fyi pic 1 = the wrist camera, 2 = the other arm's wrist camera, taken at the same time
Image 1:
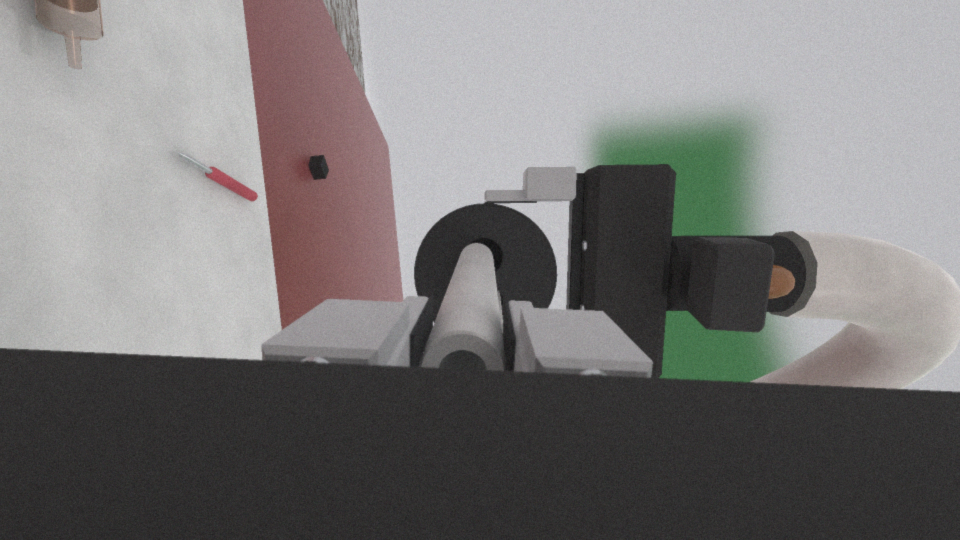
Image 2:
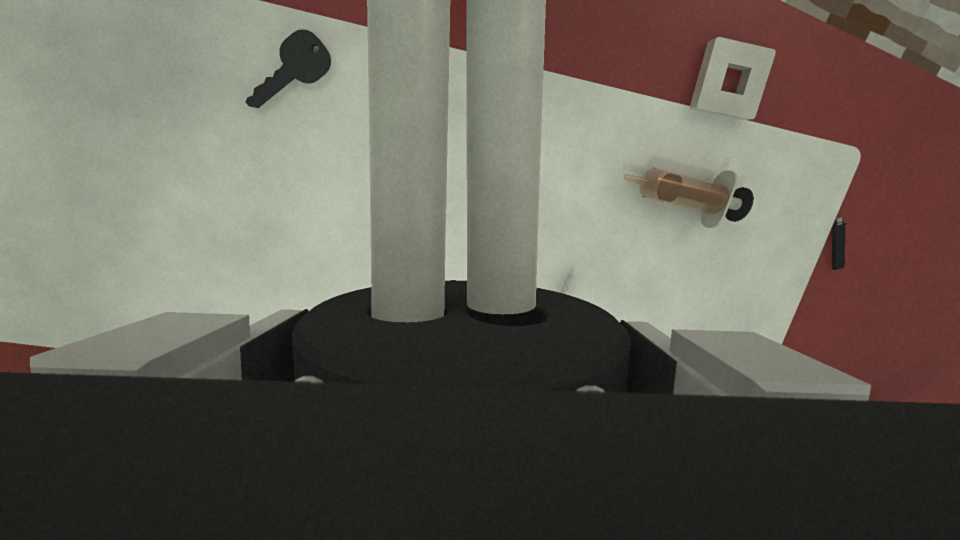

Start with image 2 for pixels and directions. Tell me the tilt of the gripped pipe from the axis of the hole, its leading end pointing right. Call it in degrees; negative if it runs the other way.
2
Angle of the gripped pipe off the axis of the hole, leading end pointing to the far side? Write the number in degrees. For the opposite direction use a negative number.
1
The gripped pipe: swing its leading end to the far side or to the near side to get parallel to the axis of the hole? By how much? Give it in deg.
1° to the near side
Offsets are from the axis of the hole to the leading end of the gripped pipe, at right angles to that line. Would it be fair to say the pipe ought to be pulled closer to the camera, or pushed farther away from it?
pulled
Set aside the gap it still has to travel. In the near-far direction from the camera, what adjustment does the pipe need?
Move it nearer the camera.
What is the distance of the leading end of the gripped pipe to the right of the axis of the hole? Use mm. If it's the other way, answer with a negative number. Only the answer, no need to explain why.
-1.8
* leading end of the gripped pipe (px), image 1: (476, 259)
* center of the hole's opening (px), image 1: (484, 256)
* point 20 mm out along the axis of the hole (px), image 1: (483, 261)
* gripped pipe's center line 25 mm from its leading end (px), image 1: (475, 268)
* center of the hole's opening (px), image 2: (507, 312)
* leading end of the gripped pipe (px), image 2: (501, 303)
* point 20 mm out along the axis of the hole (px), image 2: (511, 232)
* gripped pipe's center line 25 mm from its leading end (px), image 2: (502, 206)
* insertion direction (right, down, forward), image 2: [-0.04, 0.98, 0.18]
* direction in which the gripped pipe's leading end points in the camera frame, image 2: [0.00, 0.98, 0.19]
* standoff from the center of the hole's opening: 1.1 mm
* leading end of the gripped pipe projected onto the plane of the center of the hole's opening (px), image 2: (500, 307)
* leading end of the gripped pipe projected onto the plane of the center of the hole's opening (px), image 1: (476, 259)
